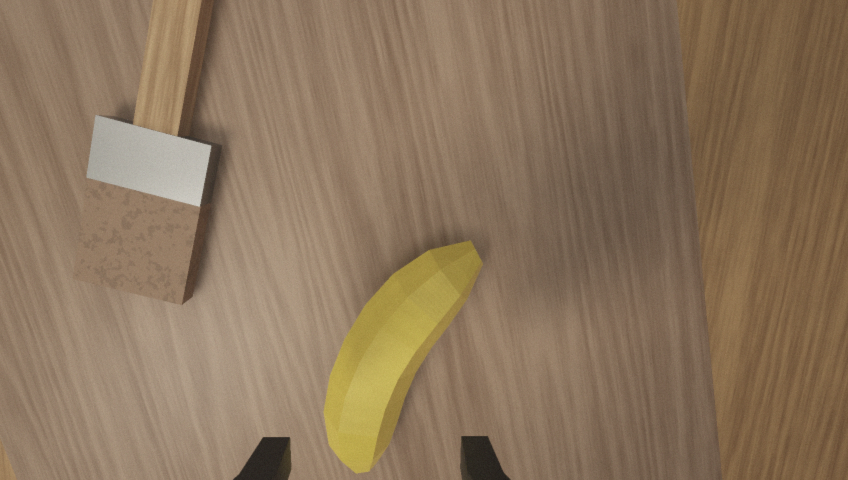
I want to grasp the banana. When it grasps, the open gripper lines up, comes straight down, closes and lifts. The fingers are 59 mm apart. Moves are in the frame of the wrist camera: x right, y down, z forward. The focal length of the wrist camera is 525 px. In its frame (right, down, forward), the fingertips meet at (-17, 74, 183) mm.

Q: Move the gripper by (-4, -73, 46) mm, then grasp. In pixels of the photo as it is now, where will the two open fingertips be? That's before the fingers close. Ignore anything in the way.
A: (308, 243) and (444, 244)

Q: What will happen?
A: A finger hits the banana on the way in.

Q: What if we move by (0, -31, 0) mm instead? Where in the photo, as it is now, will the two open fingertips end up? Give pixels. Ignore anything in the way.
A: (290, 363) and (460, 363)

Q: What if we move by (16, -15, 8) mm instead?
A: (341, 402) and (503, 401)

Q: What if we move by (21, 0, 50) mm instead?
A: (366, 407) and (499, 406)

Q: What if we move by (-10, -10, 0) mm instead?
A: (261, 424) and (431, 424)

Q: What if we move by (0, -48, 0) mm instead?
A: (290, 316) and (460, 316)

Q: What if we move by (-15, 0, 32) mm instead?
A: (273, 421) and (418, 420)

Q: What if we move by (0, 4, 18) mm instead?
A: (303, 443) and (457, 442)
